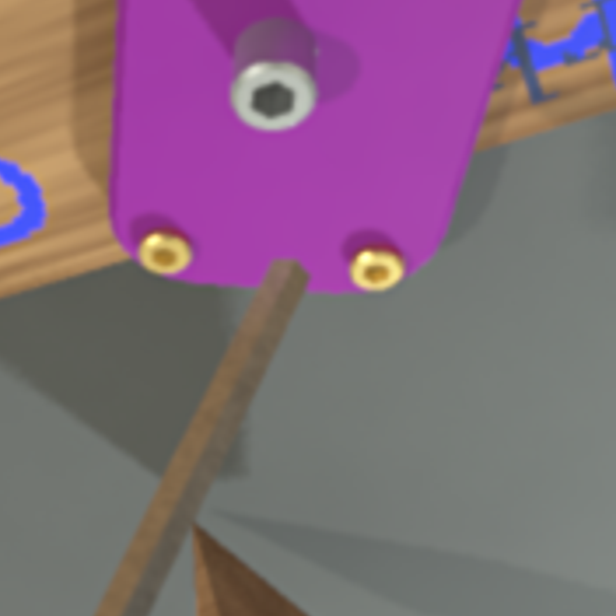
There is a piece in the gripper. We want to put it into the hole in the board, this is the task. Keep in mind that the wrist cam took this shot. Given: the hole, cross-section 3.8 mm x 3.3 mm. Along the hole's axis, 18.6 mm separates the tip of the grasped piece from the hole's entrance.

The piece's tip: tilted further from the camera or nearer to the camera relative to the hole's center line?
Further

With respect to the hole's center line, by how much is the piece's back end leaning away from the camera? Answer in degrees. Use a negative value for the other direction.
-8

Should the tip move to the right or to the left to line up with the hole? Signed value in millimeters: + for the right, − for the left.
-2

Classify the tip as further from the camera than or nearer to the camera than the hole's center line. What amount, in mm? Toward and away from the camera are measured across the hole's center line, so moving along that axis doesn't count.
1 mm nearer

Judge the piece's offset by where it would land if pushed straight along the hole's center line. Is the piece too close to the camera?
Yes.

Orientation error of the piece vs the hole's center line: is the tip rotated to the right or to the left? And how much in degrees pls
17° right

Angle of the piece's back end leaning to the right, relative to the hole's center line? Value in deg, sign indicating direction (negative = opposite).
-17

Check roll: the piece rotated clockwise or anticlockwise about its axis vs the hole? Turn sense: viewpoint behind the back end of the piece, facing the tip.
Clockwise

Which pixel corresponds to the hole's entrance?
(273, 100)

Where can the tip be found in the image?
(289, 274)

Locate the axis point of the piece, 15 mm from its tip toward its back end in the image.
(217, 419)

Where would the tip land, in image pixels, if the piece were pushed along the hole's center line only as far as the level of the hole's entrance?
(297, 84)

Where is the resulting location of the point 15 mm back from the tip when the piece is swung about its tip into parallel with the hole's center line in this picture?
(281, 448)
